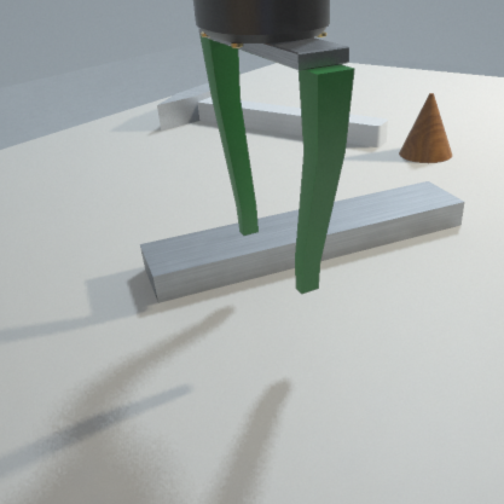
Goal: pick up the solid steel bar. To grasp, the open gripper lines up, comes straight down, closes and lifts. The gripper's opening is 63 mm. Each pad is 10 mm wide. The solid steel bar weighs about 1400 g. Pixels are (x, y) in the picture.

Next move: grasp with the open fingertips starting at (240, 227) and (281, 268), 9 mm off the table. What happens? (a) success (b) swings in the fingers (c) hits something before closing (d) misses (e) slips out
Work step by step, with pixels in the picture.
Way in: clear.
The fingers overlap it by 10 mm from their tips.
Width at the pads: 43 mm
Once gripped, the pads press on it about 5° from head-on.
Weight: about 1400 g
Center of mass: (310, 234), 37 mm horizontally from the middle of where it's gripped
That's more twist than the pads can resist.
Answer: b
